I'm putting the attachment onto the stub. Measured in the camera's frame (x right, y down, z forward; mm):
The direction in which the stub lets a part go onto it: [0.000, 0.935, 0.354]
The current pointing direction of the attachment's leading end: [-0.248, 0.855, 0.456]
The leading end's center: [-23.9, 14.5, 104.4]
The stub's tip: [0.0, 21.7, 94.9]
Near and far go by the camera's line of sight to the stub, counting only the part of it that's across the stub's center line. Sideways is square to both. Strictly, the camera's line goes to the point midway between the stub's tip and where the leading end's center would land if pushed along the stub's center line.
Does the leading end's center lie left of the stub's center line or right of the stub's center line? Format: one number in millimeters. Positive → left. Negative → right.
22.1
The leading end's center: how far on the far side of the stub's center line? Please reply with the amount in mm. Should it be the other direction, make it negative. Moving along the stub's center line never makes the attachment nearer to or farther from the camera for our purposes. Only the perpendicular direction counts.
14.6
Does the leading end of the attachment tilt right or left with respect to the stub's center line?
Left
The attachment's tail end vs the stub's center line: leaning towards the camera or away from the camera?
Towards
